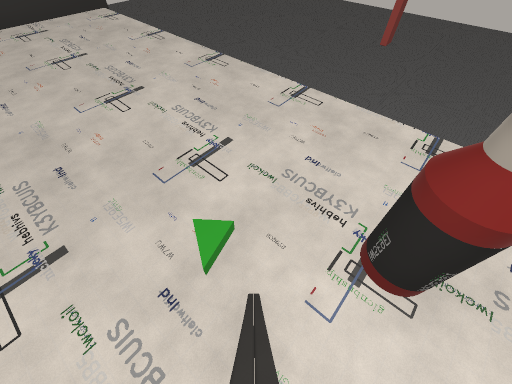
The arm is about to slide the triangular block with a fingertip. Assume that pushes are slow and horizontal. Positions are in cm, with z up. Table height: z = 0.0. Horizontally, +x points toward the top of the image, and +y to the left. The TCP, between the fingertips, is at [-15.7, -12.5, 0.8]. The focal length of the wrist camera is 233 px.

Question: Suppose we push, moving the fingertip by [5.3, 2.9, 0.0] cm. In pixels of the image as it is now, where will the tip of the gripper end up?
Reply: [221, 232]

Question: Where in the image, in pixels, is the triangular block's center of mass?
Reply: [211, 238]

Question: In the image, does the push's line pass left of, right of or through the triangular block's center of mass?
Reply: Right of it

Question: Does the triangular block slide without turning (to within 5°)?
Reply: No
